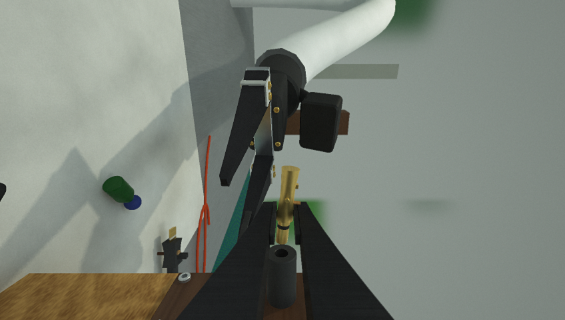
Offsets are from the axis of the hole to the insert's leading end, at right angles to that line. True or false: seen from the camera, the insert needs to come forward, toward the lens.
False
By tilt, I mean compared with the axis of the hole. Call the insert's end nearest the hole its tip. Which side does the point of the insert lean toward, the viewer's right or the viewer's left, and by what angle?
The viewer's left, 7°
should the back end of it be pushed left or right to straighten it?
left
